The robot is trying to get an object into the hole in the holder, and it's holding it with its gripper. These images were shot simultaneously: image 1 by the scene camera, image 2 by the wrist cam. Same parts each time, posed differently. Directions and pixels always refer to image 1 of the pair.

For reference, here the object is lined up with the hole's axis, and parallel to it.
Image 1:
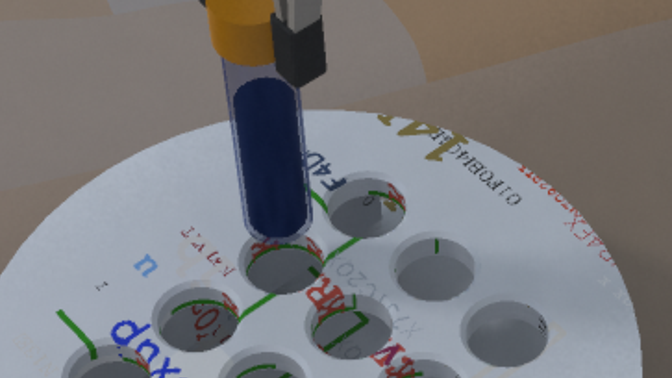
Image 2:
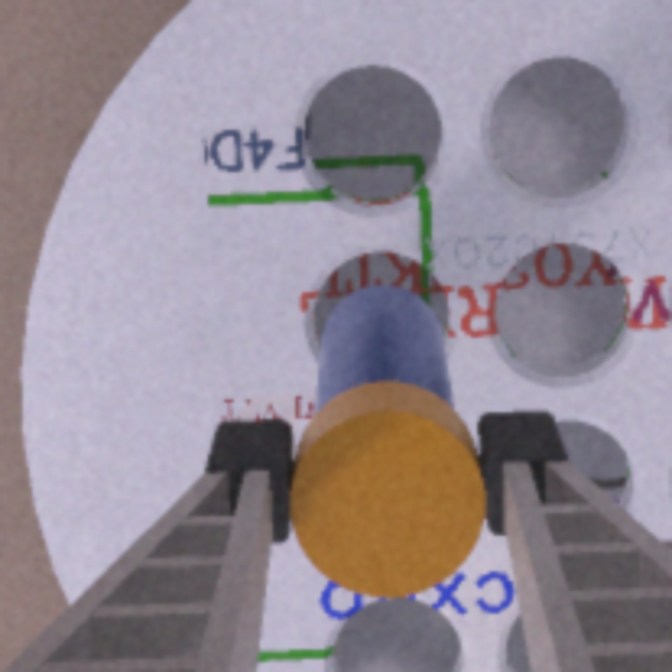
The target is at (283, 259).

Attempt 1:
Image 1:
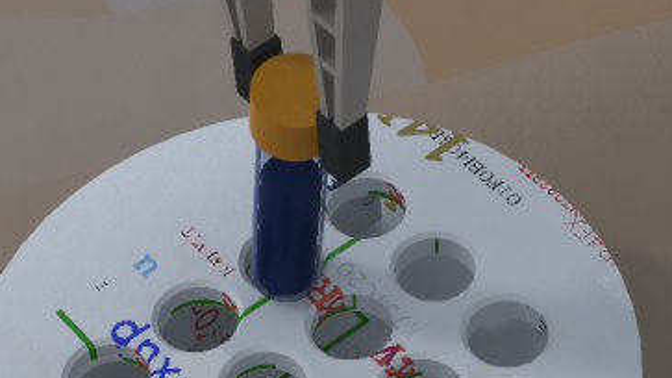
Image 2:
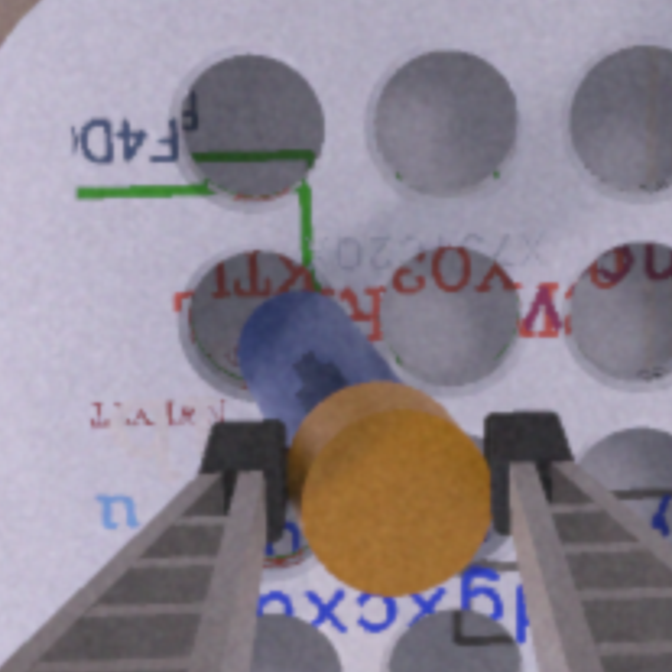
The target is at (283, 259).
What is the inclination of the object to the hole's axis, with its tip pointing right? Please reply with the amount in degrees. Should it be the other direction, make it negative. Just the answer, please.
-5

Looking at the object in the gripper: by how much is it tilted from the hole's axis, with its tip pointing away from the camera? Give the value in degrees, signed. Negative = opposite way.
8
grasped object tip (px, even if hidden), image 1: (285, 275)
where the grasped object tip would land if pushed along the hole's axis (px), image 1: (285, 278)
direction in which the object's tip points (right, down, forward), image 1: [-0.06, 0.56, 0.83]
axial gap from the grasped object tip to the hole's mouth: 1.2 mm

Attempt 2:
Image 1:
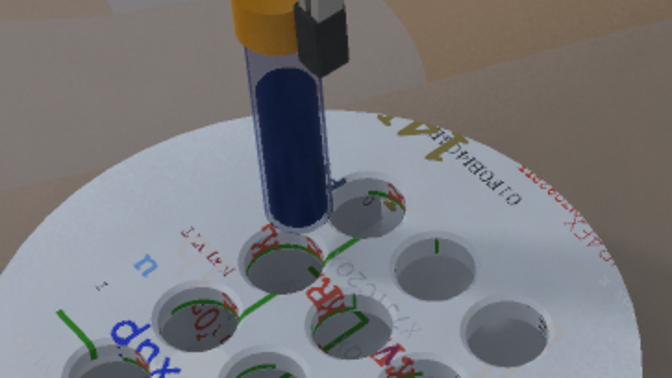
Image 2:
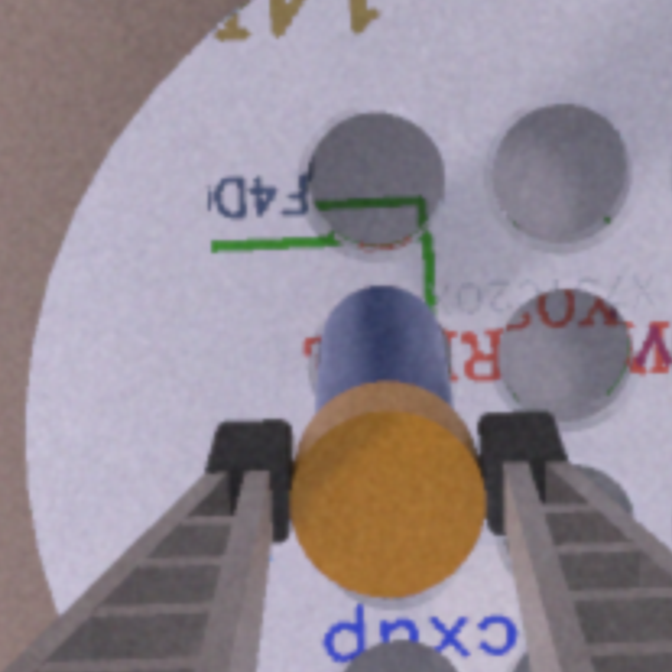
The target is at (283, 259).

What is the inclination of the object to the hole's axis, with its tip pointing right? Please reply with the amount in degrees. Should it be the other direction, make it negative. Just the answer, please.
0

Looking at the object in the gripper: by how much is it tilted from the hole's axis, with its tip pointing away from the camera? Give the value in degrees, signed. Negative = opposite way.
0
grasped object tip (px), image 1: (299, 210)
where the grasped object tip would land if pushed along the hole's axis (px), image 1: (303, 245)
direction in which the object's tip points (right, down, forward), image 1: [0.05, 0.66, 0.75]
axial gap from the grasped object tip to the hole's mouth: 11.4 mm

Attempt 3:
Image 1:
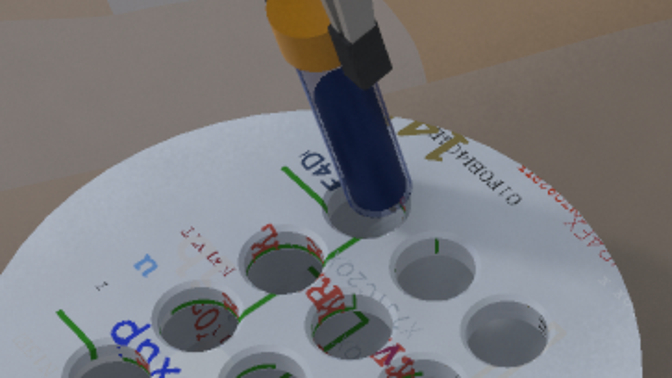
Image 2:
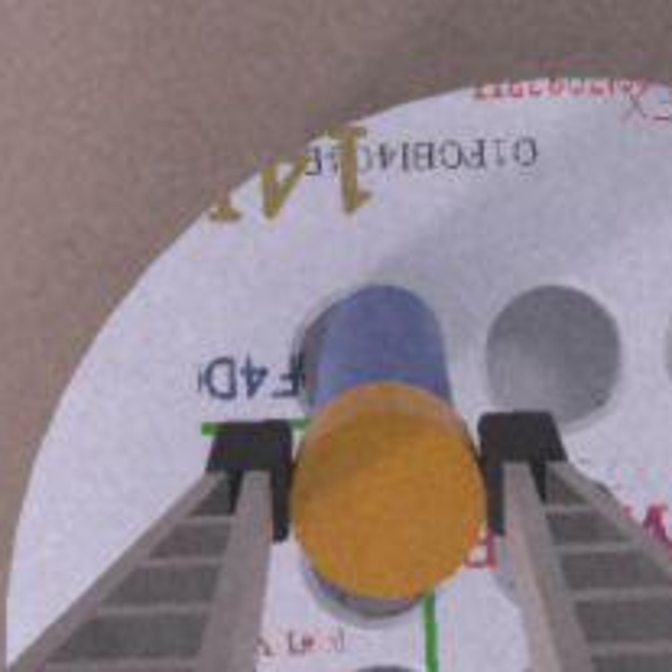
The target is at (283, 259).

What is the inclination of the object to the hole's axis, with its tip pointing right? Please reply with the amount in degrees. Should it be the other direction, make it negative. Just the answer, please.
10

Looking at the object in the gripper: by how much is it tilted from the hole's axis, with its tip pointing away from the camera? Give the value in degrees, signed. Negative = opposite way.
6
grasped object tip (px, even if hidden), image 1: (380, 191)
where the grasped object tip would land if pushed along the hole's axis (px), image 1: (380, 203)
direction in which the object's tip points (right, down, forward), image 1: [0.21, 0.56, 0.81]
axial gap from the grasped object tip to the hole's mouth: 3.7 mm
